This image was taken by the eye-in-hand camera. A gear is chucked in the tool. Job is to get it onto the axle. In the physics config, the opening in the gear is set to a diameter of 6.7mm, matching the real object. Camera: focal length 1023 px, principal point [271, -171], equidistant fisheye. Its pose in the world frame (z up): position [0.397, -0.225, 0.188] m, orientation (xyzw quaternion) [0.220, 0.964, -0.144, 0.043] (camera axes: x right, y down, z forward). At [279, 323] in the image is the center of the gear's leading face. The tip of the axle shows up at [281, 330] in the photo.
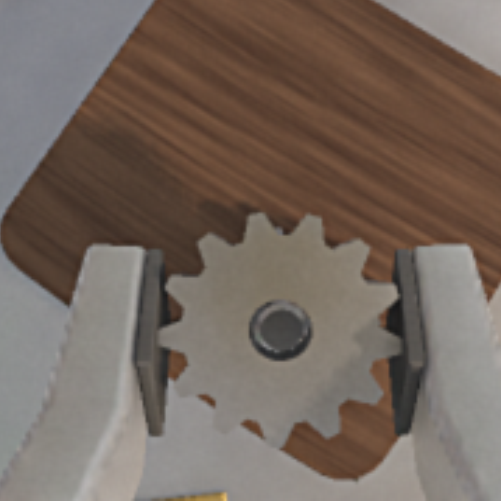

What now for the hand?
Tilt the gear's back end 3° left, pivoting on its leading end. Shift the gear 1.1 mm down in the image. Then slide it straight on.
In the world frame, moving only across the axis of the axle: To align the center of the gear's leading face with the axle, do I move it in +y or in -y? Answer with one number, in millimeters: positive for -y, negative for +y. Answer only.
-1.0
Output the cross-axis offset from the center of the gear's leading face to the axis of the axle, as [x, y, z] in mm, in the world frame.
[0.3, 1.0, 0.1]
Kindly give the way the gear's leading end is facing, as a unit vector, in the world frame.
[0.19, 0.07, -0.98]
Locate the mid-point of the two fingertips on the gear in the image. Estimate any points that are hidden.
[278, 291]
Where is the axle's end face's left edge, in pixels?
[260, 330]
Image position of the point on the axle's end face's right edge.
[303, 330]
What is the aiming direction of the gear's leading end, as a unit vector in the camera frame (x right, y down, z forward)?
[0.00, 0.39, 0.92]
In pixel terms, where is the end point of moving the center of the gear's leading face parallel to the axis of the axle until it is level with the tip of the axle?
[280, 321]
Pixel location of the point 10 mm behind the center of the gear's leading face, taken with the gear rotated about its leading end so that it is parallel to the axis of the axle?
[275, 330]
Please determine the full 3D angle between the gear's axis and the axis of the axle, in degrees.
3°
